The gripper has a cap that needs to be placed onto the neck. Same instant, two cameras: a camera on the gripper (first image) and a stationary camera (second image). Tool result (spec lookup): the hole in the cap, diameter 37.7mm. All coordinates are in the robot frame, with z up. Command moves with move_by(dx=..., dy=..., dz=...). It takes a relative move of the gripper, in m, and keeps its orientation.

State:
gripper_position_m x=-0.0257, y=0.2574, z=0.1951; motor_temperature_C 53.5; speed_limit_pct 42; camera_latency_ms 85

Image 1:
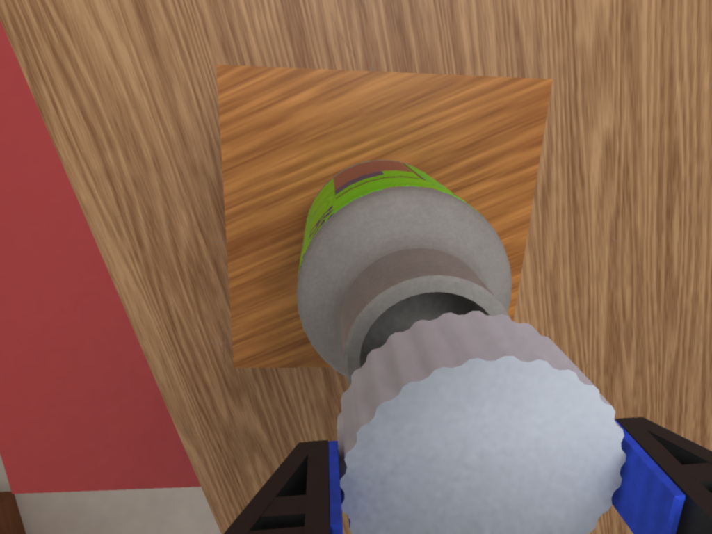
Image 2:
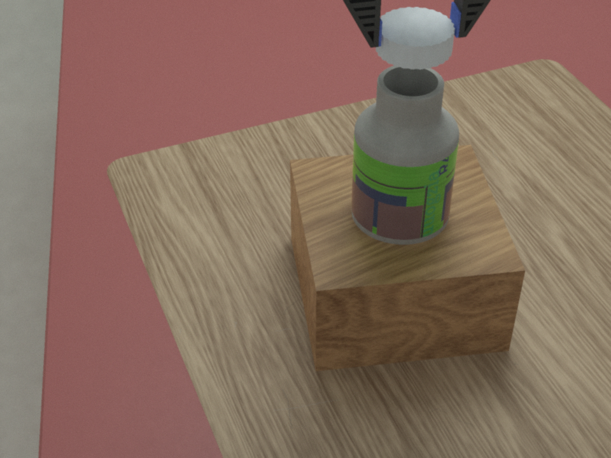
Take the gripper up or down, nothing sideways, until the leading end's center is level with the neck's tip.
move_by(dx=0.0000, dy=0.0000, dz=-0.0206)
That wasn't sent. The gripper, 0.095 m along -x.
move_by(dx=-0.0950, dy=0.0000, dz=0.0000)
